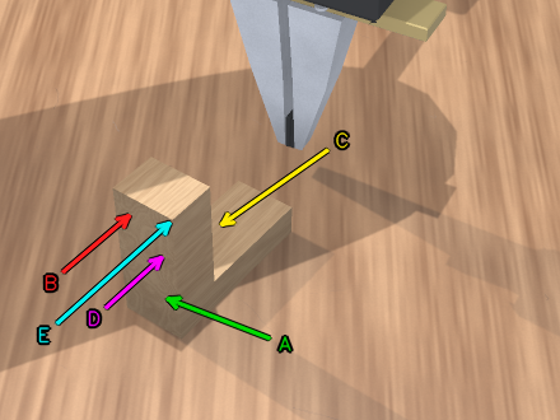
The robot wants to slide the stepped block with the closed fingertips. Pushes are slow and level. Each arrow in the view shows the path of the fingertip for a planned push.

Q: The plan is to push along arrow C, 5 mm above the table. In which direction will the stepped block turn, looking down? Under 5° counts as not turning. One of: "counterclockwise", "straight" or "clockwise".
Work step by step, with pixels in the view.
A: The push goes from [327, 150] to [222, 224].
In the view, it goes mostly left.
The center of mass is at [189, 246]. Projected to the push's height, it's at [191, 277].
The push's line passes above the center of mass.
Pushing left, above the center of mass, turns it counterclockwise.
Answer: counterclockwise
